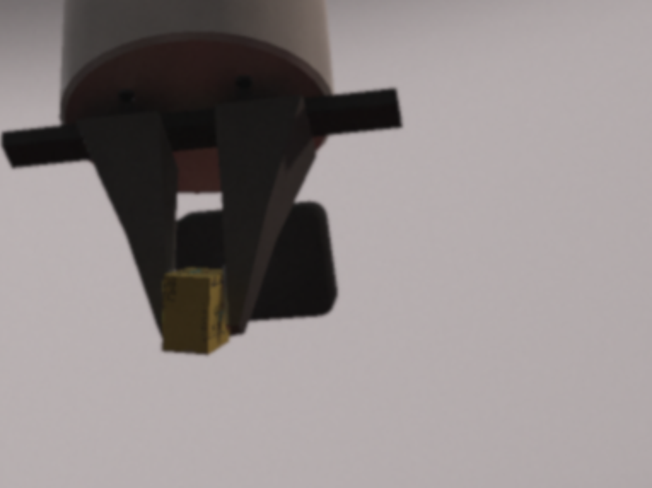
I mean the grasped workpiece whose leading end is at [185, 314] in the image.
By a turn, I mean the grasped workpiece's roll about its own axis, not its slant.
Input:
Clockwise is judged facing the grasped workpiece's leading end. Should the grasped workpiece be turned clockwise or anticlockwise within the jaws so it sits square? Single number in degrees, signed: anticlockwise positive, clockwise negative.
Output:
+8

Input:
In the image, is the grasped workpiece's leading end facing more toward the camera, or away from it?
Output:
toward

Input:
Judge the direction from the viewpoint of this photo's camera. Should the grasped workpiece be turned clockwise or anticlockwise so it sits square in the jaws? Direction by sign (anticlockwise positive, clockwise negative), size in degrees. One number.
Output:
+8

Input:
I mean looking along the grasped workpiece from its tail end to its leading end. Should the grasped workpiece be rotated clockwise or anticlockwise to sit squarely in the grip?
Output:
clockwise
